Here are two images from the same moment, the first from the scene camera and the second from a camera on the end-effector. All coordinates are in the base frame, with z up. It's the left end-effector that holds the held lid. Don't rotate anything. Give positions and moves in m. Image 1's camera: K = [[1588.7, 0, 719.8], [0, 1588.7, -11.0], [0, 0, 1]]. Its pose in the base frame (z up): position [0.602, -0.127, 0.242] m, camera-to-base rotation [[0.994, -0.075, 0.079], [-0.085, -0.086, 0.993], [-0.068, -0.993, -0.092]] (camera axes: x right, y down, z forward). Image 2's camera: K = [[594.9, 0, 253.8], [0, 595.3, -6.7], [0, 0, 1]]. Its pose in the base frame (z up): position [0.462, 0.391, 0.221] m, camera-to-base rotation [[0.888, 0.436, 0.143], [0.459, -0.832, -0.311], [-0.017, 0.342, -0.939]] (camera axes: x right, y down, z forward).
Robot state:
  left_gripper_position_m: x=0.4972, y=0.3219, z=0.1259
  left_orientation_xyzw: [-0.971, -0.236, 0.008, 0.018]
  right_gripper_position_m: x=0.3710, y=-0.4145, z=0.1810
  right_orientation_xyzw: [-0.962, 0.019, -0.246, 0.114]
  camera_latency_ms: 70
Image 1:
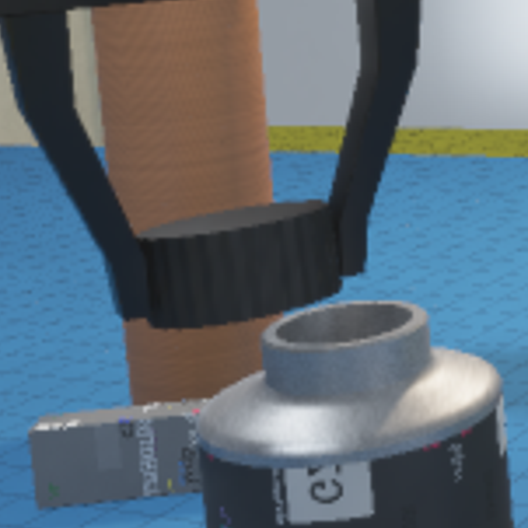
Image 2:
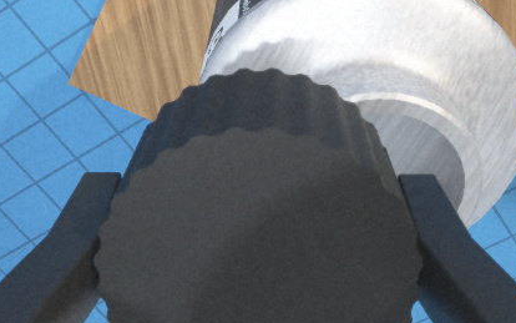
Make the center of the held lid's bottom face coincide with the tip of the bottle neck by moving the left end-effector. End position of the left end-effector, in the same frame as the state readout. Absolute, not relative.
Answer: x=0.5227, y=0.3276, z=0.1165

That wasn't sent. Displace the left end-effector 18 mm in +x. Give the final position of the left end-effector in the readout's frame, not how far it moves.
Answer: x=0.5152, y=0.3219, z=0.1259
